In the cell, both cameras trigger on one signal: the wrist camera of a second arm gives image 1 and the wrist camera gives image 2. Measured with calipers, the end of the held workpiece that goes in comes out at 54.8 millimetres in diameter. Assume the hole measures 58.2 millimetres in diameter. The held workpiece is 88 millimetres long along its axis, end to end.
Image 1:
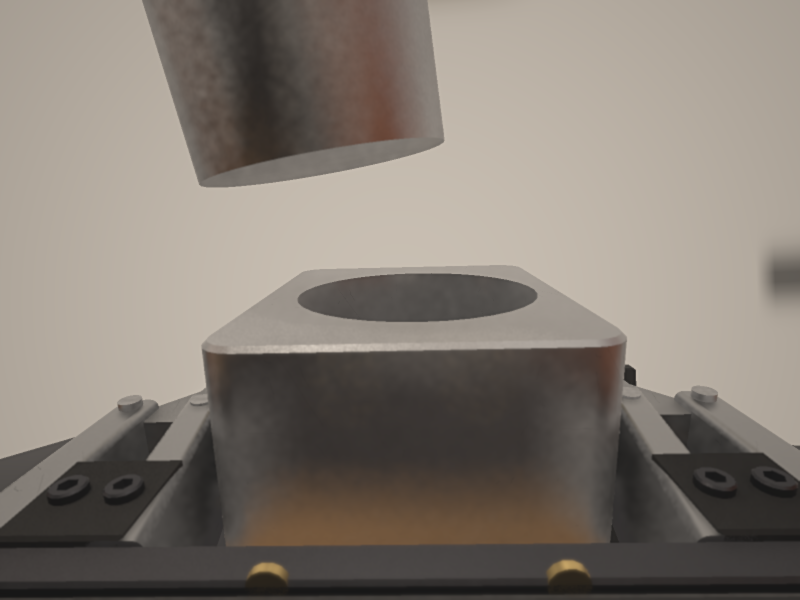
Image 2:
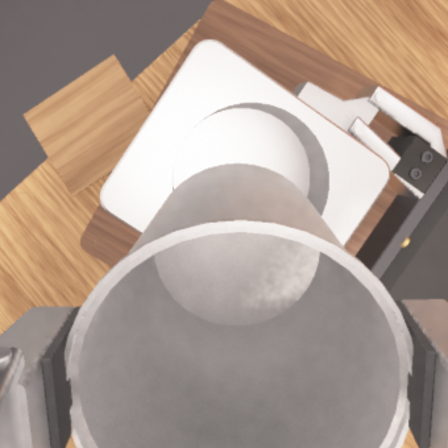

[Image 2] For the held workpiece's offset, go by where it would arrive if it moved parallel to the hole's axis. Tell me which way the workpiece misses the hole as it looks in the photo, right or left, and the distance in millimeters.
Left, 8.2 millimeters
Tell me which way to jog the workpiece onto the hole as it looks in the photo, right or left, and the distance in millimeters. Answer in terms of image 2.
Right, 8.2 millimeters
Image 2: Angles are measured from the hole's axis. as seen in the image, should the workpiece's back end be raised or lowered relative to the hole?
it should be raised.
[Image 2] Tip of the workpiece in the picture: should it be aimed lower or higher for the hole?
lower
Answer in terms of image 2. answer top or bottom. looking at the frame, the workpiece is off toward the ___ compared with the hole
bottom
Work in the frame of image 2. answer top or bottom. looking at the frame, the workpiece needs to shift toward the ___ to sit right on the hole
top
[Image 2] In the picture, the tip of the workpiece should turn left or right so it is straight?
left
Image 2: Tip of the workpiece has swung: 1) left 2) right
2
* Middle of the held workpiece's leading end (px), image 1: (325, 164)
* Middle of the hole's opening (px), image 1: (416, 291)
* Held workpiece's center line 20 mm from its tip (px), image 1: (305, 71)
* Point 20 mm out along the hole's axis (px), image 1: (414, 210)
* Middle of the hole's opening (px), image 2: (251, 183)
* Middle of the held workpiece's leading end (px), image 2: (236, 248)
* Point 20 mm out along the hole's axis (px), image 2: (258, 186)
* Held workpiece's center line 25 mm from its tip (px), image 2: (237, 274)
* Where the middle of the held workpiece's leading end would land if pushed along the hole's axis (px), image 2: (229, 234)
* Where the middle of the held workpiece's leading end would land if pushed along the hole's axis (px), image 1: (333, 296)
